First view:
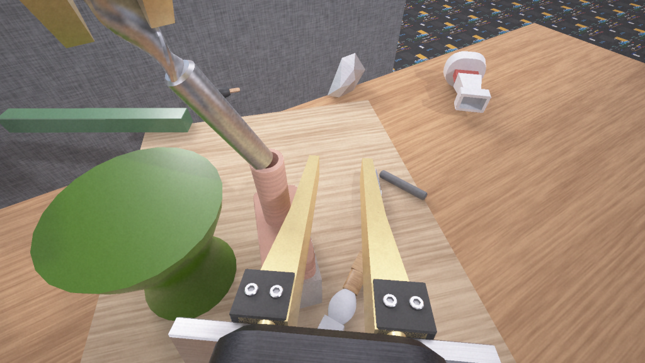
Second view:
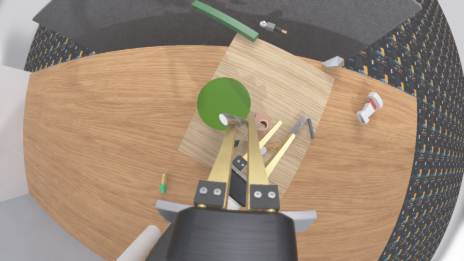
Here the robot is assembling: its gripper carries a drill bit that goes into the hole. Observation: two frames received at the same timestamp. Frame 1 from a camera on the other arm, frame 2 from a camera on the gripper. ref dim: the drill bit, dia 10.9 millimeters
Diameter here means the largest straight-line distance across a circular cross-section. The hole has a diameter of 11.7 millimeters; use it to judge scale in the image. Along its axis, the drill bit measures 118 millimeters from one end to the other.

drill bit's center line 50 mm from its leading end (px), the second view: (250, 124)
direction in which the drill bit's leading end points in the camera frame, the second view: [0.42, 0.03, 0.91]

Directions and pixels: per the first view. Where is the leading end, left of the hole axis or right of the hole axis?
left

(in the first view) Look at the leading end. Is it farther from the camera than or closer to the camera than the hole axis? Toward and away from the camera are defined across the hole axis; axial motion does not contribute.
closer

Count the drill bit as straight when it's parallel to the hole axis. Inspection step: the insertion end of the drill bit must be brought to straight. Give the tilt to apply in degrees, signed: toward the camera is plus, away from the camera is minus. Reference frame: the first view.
6°

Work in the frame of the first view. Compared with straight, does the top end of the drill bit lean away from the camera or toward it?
toward
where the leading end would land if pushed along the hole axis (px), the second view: (261, 127)
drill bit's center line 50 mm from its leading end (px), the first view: (184, 78)
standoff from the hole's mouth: 3.9 mm
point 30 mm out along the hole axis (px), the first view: (254, 106)

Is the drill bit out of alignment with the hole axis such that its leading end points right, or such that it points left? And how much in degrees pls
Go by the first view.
right, 21 degrees

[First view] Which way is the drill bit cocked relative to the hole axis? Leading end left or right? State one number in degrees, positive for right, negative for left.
21
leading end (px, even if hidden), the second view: (261, 127)
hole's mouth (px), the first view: (266, 159)
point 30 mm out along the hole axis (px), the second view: (266, 124)
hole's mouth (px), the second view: (263, 124)
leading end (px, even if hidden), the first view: (263, 160)
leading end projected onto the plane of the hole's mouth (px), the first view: (264, 166)

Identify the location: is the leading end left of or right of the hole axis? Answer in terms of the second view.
left

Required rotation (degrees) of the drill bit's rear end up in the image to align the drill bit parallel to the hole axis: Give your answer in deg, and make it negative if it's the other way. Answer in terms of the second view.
-2

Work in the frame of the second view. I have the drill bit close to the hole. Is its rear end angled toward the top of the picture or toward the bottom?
Top
